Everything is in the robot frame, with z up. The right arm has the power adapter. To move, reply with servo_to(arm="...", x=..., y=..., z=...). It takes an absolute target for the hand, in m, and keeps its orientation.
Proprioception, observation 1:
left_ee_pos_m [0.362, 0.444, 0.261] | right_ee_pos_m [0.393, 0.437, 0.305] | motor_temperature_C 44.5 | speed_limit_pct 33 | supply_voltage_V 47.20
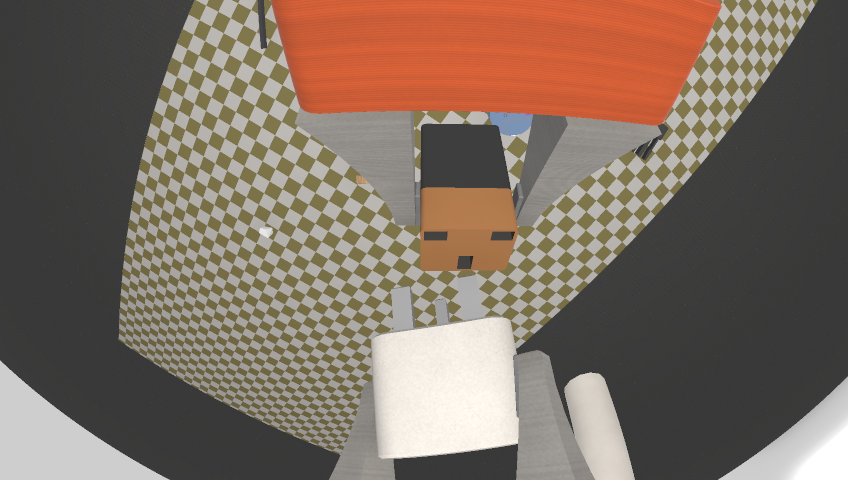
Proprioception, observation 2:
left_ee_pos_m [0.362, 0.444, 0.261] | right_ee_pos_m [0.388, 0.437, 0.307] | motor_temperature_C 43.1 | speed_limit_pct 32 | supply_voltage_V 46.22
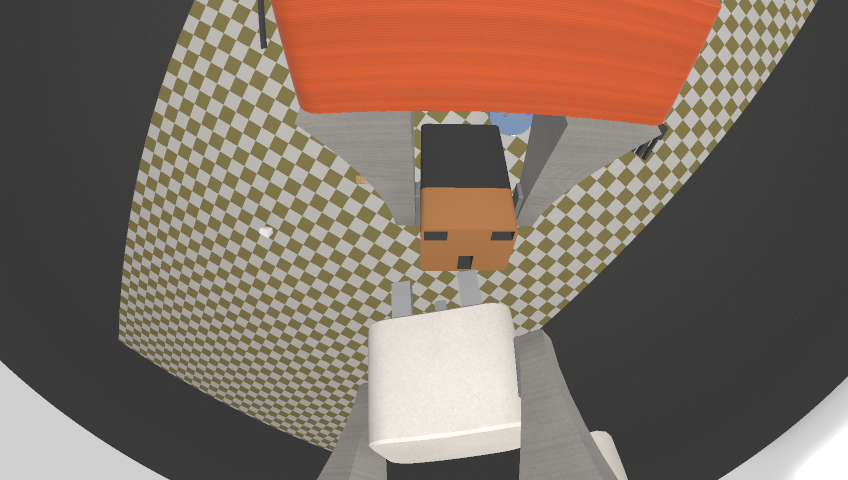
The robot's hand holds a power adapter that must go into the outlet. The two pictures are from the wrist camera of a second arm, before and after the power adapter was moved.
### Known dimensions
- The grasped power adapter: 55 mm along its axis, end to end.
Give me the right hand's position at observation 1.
[0.393, 0.437, 0.305]
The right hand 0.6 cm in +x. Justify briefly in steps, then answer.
Now at [0.388, 0.437, 0.307]
Move by [0.006, 0.000, 0.000]
x: 0.388 + 0.006 = 0.394
y: 0.437 + 0.000 = 0.437
z: 0.307 + 0.000 = 0.307
Answer: servo_to(arm="right", x=0.394, y=0.437, z=0.307)
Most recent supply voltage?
46.22 V
